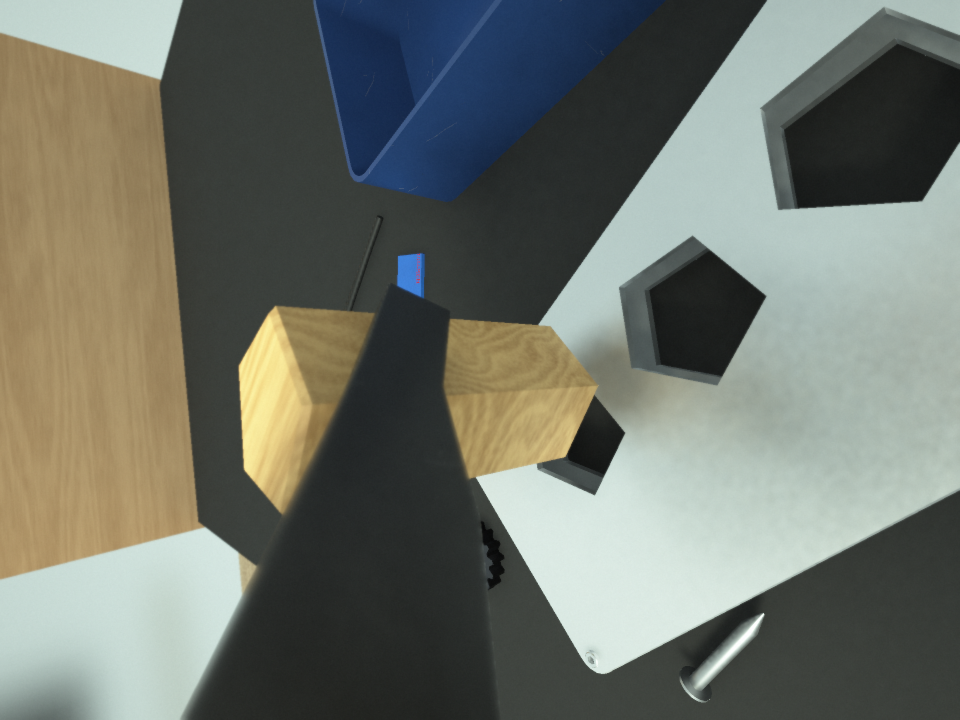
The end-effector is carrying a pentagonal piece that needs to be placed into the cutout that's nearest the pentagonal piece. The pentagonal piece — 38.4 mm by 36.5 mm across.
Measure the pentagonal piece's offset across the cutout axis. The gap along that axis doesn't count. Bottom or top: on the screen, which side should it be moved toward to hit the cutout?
bottom

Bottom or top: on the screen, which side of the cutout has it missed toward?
top

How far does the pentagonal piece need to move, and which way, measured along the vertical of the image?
14.7 mm toward the bottom

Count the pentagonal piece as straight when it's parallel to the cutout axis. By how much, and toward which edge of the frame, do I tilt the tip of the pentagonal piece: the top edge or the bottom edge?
3° toward the top edge

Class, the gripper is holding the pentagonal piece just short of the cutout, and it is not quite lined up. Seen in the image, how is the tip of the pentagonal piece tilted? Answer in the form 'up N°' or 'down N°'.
down 3°

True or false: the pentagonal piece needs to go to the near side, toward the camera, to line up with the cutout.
False

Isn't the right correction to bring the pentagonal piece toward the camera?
No

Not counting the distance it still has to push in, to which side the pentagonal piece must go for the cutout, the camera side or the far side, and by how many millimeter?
To the far side, 7.2 mm.
